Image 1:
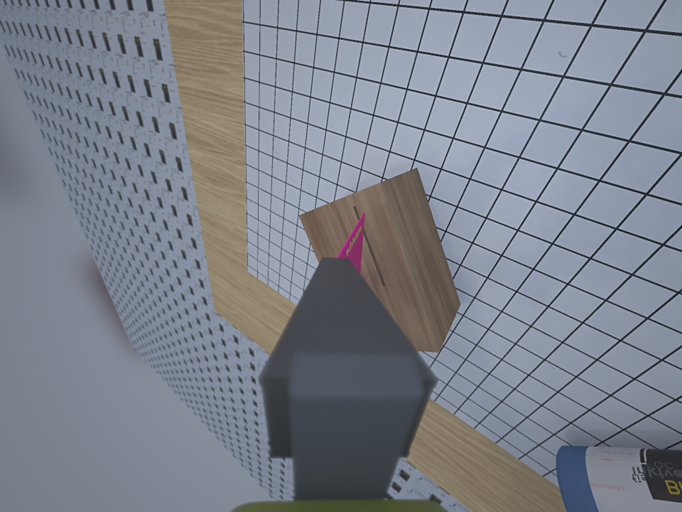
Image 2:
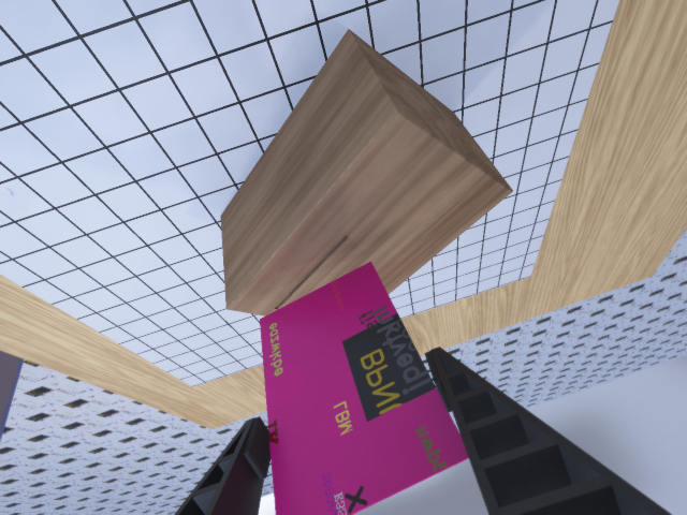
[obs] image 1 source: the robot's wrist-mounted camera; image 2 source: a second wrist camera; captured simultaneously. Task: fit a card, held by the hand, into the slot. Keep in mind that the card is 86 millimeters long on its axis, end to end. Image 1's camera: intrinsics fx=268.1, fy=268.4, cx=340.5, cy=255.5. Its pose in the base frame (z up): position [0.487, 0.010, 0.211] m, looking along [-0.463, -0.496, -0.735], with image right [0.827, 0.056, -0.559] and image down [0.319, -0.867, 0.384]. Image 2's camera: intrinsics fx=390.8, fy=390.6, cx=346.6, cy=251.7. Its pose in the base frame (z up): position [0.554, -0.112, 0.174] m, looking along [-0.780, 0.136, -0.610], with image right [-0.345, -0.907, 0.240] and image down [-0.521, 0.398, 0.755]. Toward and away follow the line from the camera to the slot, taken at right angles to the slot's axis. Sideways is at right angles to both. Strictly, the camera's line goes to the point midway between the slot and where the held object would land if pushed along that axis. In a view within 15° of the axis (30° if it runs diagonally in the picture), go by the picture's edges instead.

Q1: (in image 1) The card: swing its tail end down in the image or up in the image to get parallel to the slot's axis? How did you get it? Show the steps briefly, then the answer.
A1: Tip at x=361, y=252
10 mm back along its center line: x=356, y=261
If it were straight, that would be at x=352, y=258
The difference has a component of 4.7 px down in the image
At about 1.69 px/mm, that's 4.7 / 1.69 = 2.8 mm
Its tail end leans asin(2.8 / 10) = 16° that way, so its tip points up in the image
=> Up

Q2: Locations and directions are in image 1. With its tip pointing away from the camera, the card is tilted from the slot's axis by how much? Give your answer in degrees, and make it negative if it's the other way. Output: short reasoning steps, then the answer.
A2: Tip at x=361, y=252
10 mm back along its center line: x=356, y=261
If it were straight, that would be at x=352, y=258
The difference has a component of 1.1 px towards the camera
At about 1.28 px/mm, that's 1.1 / 1.28 = 0.9 mm
Its tail end leans asin(0.9 / 10) = 5° that way, so its tip points away from the camera
=> 5

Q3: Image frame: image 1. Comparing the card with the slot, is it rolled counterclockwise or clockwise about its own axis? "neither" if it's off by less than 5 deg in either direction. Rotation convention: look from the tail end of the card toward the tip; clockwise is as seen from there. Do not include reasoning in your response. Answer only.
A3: Clockwise

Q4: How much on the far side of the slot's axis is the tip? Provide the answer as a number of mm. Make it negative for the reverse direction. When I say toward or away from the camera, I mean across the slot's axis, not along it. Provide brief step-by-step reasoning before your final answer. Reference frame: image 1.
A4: Image 1: tip at x=361, y=252, slot at x=369, y=247
Image 2: tip at x=315, y=290, slot at x=308, y=275
Let g be the gap along the axis, d the offset away from image 1's camera, and s the offset downward in image 1
s ≈ -0.7 mm
In image 1 it looks 5.9 mm out along the axis: 0.6 g + 0.8 d = 5.9
In image 2 it looks 1.2 mm across the axis (right is positive): 0.93 d + 0.38 s = 1.2
Solving: g = 7.7 mm, d = 1.6 mm
=> 1.6
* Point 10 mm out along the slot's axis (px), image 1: x=361, y=253
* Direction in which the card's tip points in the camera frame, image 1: [0.32, -0.55, 0.77]
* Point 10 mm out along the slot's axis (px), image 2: x=313, y=294
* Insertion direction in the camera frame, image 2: [-0.24, -0.75, 0.61]
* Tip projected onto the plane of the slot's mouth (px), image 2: x=311, y=276
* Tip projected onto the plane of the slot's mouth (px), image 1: x=367, y=247
